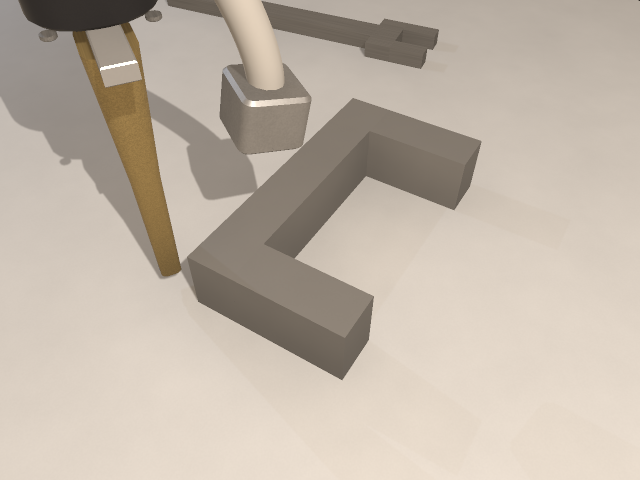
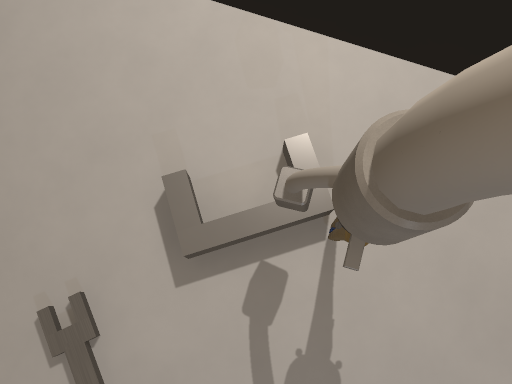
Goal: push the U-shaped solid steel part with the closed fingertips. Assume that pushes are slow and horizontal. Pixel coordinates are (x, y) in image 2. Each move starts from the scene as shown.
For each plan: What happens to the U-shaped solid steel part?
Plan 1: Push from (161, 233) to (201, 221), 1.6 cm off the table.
It slides along with almost no turn.
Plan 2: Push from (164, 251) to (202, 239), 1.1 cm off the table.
It slides along with almost no turn.
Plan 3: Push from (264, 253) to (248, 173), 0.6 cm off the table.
It slides, and turns counterclockwise by about 25° (seen from above).
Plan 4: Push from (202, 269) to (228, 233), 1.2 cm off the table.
It slides, and turns clockwise by about 10° (seen from above).
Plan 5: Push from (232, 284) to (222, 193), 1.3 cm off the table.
It slides, and turns clockwise by about 30° (seen from above).
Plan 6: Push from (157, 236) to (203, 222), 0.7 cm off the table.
It slides along with almost no turn.
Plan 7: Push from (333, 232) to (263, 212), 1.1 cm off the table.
It slides, and turns counterclockwise by about 15° (seen from above).
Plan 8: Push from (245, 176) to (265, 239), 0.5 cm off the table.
It slides, and turns clockwise by about 5° (seen from above).
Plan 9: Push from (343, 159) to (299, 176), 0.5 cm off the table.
It slides along with almost no turn.
